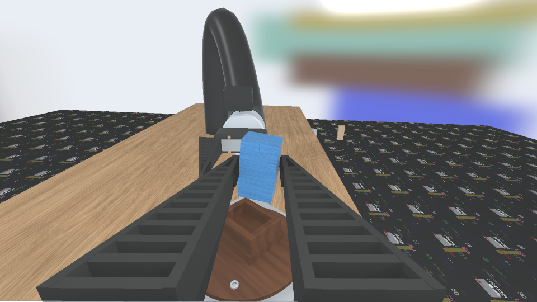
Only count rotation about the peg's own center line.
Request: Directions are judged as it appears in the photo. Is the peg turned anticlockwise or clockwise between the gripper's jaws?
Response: Clockwise
